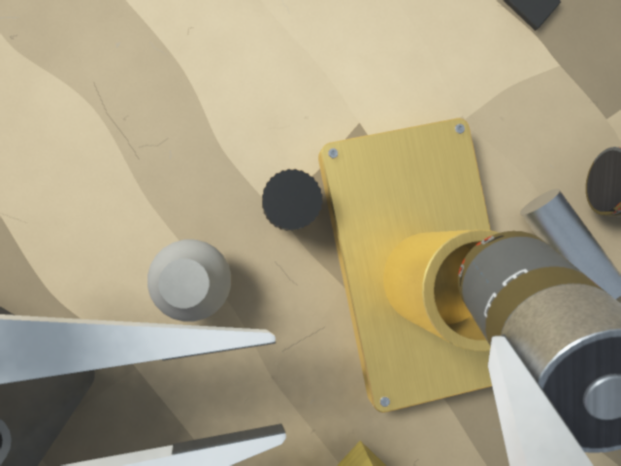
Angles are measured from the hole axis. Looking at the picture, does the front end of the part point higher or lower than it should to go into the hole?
higher
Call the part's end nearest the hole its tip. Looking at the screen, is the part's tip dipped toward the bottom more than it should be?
No
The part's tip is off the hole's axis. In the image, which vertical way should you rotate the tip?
Down
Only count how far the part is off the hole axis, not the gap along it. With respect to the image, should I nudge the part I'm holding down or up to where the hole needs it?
down
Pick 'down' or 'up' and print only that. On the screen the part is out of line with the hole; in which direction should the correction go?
down
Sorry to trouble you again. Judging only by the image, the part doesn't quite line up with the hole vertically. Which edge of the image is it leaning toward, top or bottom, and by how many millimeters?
Top, 6 mm
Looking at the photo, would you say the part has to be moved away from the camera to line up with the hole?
No
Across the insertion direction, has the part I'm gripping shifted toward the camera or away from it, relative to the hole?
It has shifted away from the camera.
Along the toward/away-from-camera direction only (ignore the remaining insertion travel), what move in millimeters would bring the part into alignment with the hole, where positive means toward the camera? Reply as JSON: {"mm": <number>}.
{"mm": 3}
